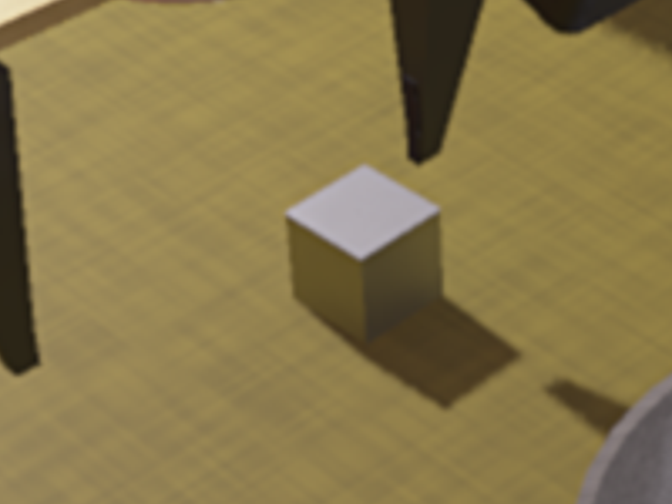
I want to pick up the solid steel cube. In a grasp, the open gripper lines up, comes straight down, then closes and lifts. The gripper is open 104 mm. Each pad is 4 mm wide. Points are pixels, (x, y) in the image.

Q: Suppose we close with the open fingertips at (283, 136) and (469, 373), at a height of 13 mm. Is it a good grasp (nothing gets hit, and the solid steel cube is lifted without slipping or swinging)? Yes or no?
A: Yes
